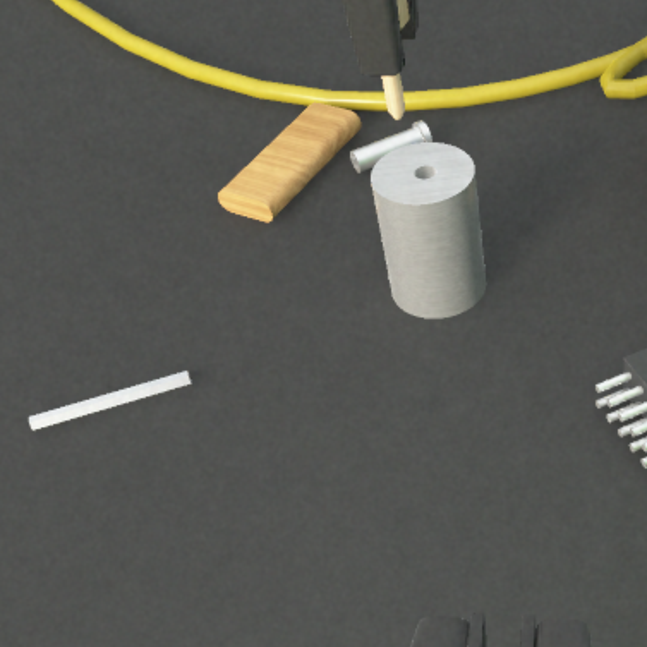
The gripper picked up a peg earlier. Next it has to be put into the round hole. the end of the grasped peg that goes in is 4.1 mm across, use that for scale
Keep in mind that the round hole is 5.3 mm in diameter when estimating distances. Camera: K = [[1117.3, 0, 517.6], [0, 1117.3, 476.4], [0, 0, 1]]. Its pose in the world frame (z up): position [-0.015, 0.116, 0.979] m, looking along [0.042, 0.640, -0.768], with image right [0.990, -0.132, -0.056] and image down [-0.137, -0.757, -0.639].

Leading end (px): (398, 117)
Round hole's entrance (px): (425, 172)
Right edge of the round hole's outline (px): (436, 170)
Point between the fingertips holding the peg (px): (390, 51)
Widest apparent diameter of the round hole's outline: 22 px
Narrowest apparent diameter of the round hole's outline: 13 px
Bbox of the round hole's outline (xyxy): [414, 165, 436, 179]
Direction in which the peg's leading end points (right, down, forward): [0.05, 0.58, 0.81]
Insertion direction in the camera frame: [0.06, 0.64, 0.77]
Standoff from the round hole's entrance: 12 mm
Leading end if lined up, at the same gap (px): (418, 126)
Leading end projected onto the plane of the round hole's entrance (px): (405, 162)

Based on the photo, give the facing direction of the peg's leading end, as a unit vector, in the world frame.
[0.01, 0.07, -1.00]

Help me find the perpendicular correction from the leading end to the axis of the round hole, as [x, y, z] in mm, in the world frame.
[4.5, -4.9, 0.0]

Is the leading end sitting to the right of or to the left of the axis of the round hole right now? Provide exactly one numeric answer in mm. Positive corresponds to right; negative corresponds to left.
-4

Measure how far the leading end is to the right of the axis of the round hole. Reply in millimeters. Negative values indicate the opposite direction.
-4

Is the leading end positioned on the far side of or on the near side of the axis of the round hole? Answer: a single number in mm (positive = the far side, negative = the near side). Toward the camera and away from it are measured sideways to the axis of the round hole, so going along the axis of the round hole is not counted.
5

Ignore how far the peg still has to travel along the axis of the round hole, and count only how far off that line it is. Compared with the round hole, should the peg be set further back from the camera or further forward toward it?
Further forward

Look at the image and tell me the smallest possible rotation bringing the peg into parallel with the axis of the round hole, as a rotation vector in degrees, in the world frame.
[-4, 0, 0]

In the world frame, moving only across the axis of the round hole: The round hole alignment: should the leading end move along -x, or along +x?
+x

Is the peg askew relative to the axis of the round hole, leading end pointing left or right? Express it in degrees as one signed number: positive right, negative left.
0
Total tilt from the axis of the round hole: 4 degrees
